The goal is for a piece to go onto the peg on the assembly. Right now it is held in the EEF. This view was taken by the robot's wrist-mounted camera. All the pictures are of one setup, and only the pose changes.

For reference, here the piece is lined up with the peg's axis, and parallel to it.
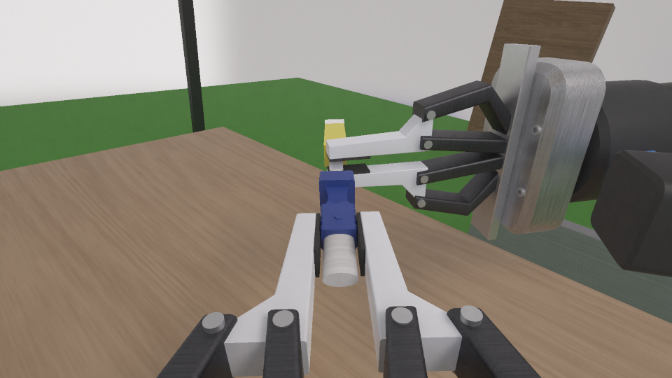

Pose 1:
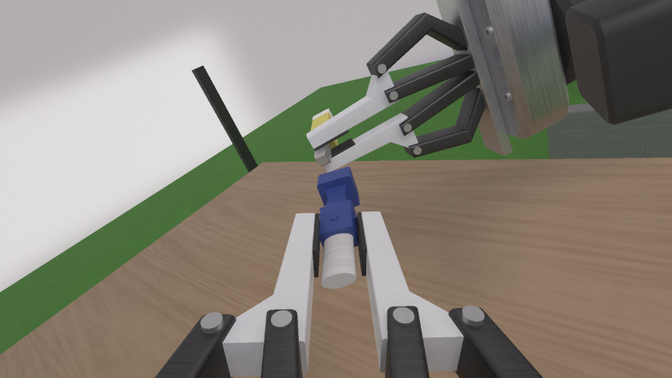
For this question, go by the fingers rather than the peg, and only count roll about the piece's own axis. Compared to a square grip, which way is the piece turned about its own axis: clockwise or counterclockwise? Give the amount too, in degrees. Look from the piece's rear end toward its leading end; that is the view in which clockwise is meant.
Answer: Counterclockwise, 17°

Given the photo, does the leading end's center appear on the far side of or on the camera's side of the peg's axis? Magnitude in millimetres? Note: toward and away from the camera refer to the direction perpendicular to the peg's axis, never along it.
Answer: Far side, 1.4 mm

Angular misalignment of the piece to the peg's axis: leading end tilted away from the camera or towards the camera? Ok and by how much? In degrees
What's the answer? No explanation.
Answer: Towards, 1°

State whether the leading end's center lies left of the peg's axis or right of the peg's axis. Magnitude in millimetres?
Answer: Right, 7.7 mm
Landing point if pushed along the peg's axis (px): (337,162)
